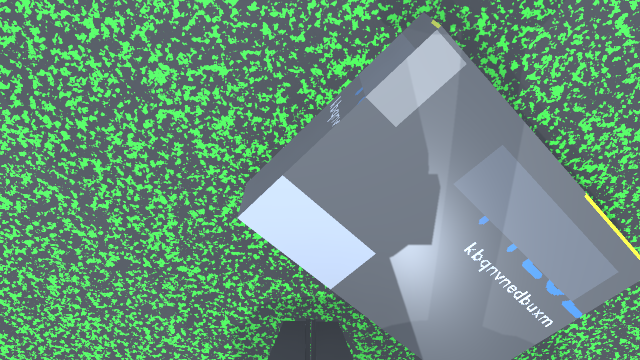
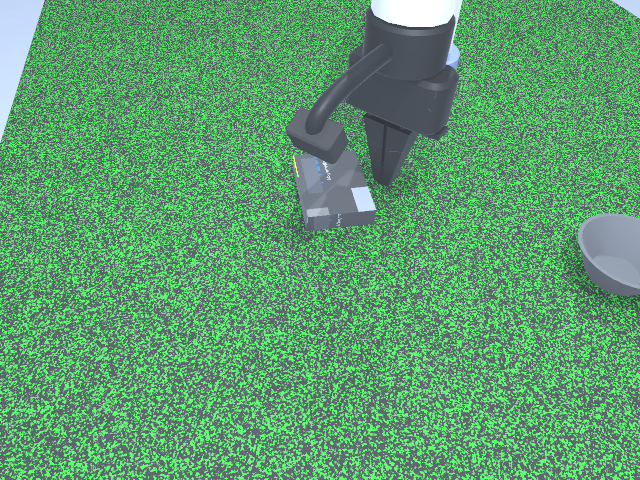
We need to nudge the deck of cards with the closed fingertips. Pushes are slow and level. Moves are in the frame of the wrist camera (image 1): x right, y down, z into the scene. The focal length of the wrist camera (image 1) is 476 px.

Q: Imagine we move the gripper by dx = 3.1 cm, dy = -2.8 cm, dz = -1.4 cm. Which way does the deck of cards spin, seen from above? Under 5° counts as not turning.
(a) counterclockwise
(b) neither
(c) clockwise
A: b
